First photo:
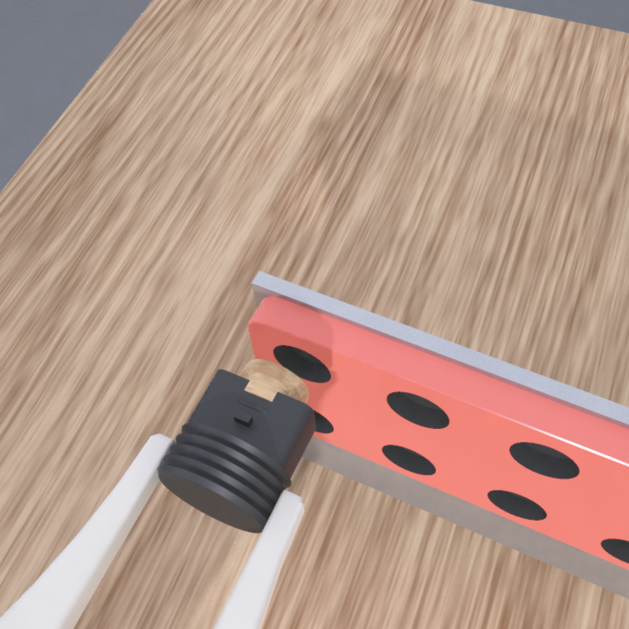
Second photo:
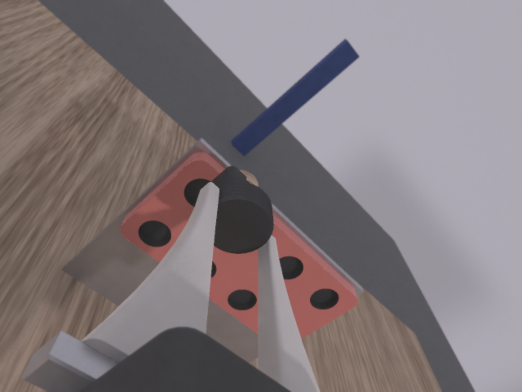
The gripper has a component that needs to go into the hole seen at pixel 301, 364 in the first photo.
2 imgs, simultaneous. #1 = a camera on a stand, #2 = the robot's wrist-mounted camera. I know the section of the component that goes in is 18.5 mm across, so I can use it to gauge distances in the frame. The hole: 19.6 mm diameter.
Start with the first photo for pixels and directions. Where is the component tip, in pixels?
(278, 379)
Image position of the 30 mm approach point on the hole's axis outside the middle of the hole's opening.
(256, 449)
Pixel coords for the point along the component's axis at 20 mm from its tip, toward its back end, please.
(242, 444)
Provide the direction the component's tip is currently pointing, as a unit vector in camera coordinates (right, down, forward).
[0.42, -0.78, 0.46]
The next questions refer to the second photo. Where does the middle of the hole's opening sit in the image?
(201, 193)
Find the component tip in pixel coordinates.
(239, 185)
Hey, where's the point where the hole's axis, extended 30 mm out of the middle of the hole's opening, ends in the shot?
(195, 224)
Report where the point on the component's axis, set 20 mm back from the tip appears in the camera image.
(238, 207)
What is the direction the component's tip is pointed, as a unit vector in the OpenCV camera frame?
[-0.02, -0.52, 0.85]
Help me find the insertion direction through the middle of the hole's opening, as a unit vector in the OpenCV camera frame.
[-0.02, -0.52, 0.85]
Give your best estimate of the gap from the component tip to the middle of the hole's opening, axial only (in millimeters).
18.4
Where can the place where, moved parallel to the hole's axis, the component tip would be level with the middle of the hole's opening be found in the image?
(240, 169)
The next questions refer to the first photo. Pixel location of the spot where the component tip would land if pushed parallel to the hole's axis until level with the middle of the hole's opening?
(308, 323)
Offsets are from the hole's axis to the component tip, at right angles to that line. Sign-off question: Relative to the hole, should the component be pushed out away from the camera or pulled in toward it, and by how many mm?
Out away from the camera, 26.6 mm
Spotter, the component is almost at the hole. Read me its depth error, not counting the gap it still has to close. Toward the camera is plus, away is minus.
+26.6 mm
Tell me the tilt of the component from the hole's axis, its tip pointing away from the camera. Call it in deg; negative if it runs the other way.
0
